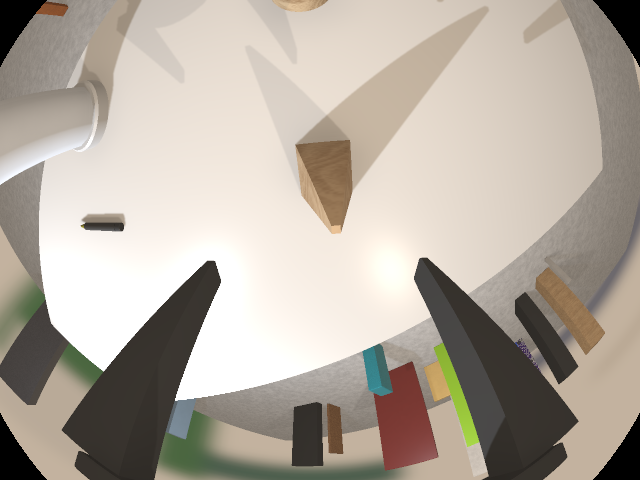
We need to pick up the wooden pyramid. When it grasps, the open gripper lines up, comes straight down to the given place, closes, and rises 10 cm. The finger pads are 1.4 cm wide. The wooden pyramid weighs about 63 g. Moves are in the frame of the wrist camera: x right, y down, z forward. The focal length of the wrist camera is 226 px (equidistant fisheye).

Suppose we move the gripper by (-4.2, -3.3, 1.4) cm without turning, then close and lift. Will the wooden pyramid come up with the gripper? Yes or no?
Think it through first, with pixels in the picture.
Open fingertips: (167, 208) and (326, 201)
Their height above the table: 9.7 cm
Way in: a finger hits the wooden pyramid at (334, 225).
Answer: No

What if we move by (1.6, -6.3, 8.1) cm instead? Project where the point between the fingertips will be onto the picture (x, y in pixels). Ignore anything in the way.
(338, 179)

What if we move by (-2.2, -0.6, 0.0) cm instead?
(267, 256)

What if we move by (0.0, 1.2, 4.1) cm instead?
(318, 281)

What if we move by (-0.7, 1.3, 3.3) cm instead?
(306, 285)
